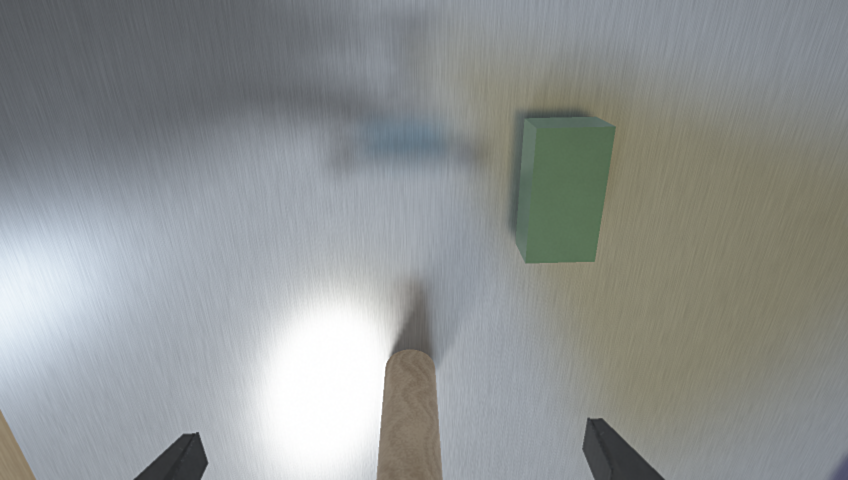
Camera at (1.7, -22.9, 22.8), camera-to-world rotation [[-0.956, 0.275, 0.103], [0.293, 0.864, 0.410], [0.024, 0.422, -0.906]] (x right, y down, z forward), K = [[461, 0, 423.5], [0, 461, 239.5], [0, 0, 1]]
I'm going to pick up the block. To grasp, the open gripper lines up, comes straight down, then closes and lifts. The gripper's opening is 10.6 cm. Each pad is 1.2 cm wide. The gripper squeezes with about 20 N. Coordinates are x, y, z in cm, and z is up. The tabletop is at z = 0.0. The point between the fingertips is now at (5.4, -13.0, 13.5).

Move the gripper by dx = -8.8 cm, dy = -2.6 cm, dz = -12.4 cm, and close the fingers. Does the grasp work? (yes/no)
yes

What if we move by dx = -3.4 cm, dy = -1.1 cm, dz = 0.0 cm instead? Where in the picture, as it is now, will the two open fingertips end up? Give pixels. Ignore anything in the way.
(302, 389) and (706, 375)
